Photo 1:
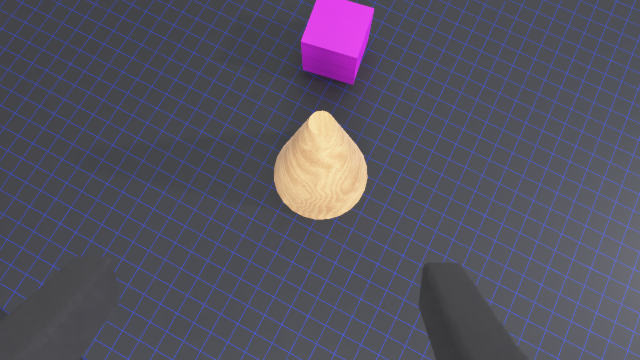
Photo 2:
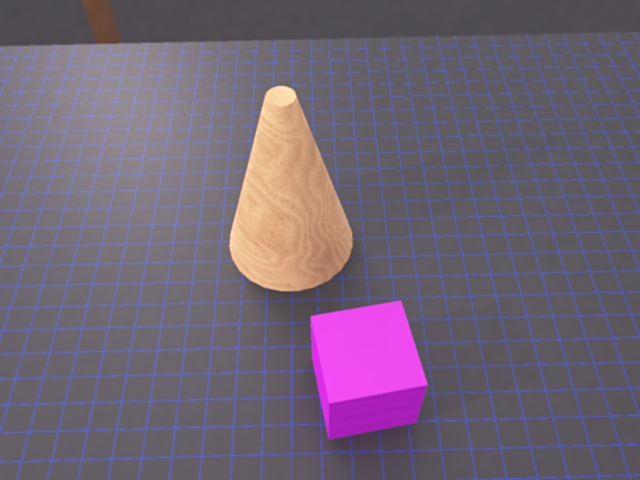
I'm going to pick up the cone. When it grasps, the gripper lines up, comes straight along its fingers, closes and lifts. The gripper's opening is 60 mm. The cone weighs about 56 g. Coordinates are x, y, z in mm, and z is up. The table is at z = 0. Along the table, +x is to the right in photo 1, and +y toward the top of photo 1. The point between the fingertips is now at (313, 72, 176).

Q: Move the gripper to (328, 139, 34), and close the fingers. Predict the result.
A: It's held firmly, and lifts cleanly.

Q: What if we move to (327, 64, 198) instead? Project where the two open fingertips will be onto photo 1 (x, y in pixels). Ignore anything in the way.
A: (139, 338) and (550, 345)

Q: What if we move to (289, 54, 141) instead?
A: (77, 354) and (303, 357)

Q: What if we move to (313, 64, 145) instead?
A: (166, 313) and (395, 317)

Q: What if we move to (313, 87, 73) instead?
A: (226, 248) and (365, 251)
